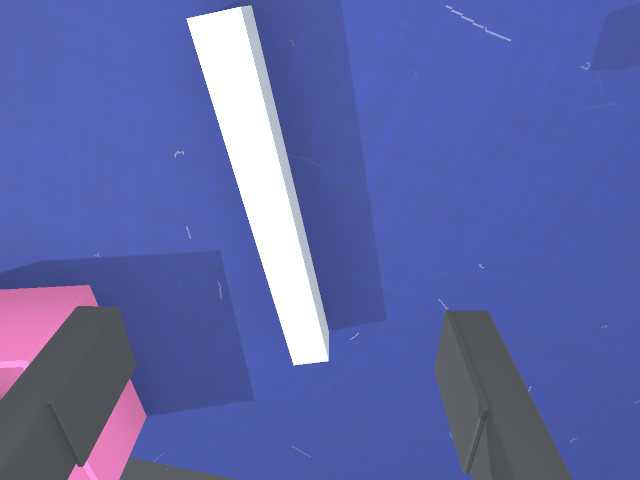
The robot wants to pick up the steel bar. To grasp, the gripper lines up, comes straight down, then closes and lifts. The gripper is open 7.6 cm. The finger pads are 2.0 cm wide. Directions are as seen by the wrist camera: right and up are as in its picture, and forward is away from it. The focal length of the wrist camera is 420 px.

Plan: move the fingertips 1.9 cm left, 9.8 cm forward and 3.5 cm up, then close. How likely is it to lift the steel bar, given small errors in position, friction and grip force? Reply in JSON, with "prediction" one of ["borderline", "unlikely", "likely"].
{"prediction": "likely"}
